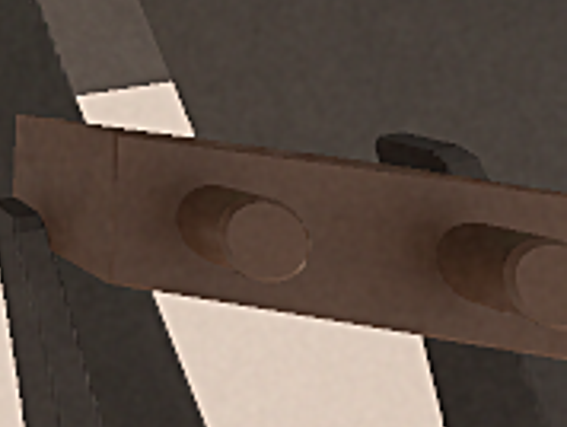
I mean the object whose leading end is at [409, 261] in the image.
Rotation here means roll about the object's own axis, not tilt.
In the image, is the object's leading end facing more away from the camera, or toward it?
toward
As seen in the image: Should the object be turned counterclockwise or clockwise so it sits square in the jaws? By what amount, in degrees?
19 degrees counterclockwise
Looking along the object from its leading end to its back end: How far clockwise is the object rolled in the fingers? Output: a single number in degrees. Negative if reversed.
19
